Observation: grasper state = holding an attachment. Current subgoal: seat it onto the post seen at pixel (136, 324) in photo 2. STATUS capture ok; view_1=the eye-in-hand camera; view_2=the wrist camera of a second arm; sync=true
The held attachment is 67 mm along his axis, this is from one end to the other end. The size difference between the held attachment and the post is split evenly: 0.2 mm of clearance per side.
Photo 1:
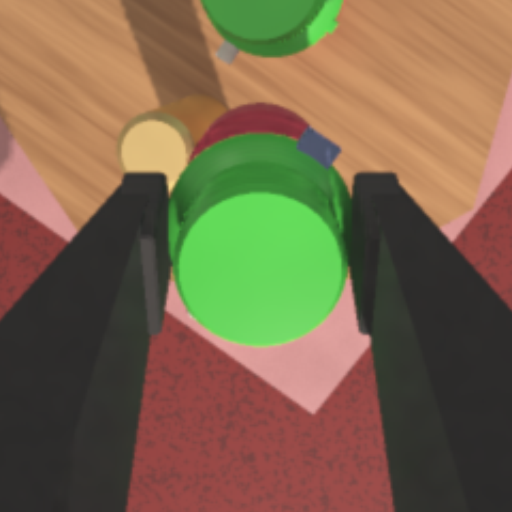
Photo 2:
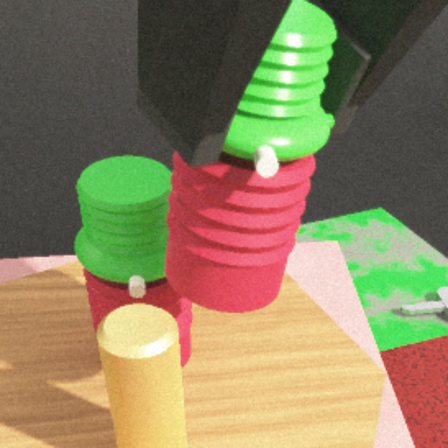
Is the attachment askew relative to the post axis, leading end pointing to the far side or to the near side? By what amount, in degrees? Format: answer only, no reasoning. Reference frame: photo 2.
near side, 1 degree
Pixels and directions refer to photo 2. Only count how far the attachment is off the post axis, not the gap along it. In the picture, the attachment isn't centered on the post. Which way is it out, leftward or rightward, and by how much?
Rightward, 23.1 mm
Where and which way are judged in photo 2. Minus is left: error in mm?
23.1 mm
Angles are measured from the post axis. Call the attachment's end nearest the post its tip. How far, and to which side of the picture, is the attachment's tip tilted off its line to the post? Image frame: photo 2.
9° to the left
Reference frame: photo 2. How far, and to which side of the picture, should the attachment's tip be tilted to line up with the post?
9° to the right
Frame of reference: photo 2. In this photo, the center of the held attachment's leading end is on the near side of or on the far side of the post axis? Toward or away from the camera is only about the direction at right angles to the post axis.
far side
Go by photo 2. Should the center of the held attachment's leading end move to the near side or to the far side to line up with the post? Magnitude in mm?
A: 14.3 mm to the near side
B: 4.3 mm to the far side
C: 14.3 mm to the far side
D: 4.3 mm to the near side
A
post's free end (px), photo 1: (153, 153)
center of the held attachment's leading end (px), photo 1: (260, 167)
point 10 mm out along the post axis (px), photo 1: (142, 160)
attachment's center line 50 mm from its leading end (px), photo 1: (260, 236)
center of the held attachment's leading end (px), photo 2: (223, 276)
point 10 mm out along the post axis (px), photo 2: (132, 293)
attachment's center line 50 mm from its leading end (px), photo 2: (256, 91)
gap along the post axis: 3.1 mm
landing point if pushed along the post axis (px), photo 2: (223, 285)
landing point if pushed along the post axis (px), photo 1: (262, 165)
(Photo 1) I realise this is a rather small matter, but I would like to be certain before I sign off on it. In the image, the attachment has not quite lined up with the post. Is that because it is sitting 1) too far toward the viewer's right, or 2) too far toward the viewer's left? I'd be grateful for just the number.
1
